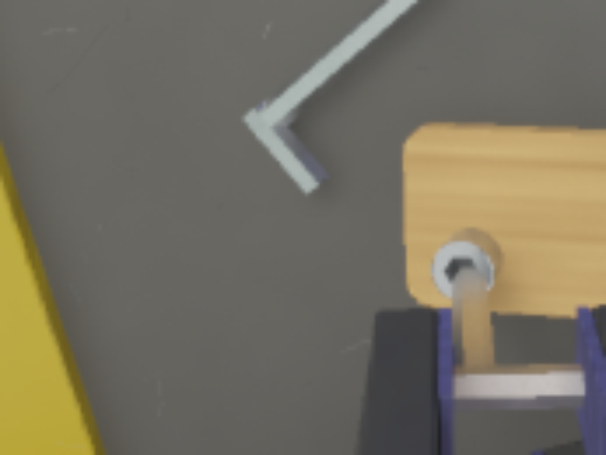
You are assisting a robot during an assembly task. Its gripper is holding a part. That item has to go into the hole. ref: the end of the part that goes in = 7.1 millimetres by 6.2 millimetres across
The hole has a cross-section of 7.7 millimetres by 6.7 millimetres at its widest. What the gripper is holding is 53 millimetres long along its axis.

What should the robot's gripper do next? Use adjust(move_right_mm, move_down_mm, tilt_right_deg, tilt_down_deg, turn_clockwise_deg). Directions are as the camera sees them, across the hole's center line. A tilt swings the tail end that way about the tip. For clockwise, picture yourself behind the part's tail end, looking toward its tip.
adjust(-1.7, -1.5, -14, 0, 0)
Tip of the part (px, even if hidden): (469, 281)
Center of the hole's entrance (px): (462, 272)
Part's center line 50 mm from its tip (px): (475, 388)
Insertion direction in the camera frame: [0.19, -0.25, 0.95]
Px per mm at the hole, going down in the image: 4.7
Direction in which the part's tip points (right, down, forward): [-0.05, -0.25, 0.97]
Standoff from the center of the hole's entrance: 0.8 mm
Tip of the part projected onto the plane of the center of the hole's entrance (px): (470, 280)
